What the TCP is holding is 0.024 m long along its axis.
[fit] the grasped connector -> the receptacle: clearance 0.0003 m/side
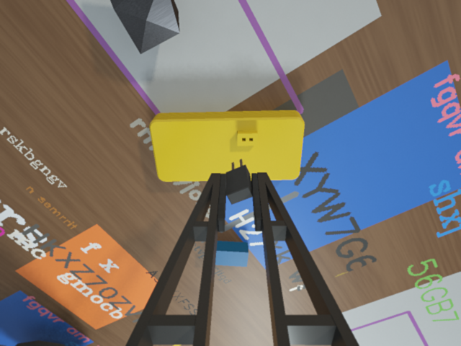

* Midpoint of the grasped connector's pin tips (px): (237, 161)
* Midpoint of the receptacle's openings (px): (247, 139)
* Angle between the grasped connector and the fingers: 2°
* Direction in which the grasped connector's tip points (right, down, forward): [-0.02, -0.50, 0.87]
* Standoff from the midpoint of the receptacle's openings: 2.92 cm
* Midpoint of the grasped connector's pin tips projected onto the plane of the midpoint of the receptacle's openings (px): (237, 133)
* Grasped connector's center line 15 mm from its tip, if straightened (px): (237, 181)
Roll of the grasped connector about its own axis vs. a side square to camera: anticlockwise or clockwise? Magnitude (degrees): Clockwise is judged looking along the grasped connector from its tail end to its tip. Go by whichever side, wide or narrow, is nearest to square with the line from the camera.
Hard to tell from this view: somewhere between 10° anticlockwise and 38° anticlockwise. A closer look or another angle would help.
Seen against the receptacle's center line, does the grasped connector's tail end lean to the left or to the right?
Right
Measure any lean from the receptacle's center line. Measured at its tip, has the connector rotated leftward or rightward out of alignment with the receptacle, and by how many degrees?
Leftward, 2°
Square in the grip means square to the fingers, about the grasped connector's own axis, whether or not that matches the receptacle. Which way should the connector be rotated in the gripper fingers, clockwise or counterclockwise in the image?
Clockwise
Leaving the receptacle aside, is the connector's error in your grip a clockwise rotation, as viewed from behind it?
No
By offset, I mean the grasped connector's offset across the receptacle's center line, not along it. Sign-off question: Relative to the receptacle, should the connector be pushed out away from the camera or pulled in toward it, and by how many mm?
Out away from the camera, 3.4 mm
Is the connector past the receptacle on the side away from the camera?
No
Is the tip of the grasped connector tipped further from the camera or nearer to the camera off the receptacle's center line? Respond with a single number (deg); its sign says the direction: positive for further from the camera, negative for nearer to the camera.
0
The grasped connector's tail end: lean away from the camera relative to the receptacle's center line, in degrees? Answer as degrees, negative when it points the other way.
0
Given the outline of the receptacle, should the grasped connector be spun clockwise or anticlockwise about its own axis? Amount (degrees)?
Unclear from this view: probably between 37° clockwise and 9° clockwise. A closer look or another angle would help.
